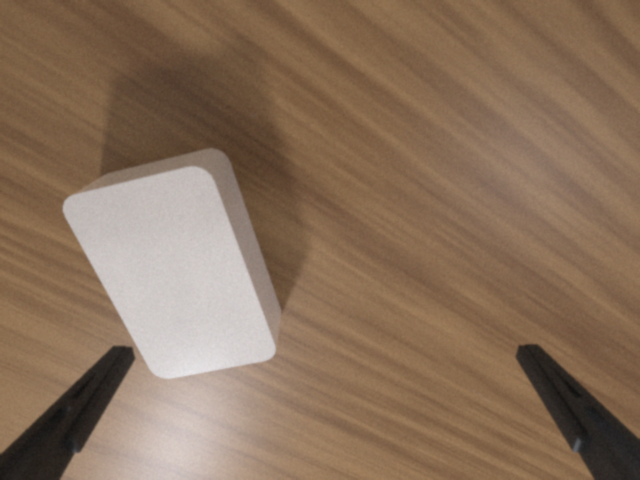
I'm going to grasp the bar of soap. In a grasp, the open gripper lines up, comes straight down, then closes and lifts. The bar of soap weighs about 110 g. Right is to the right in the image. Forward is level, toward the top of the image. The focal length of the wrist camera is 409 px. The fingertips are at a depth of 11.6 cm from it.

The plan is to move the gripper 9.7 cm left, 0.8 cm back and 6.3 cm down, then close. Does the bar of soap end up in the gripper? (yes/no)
no
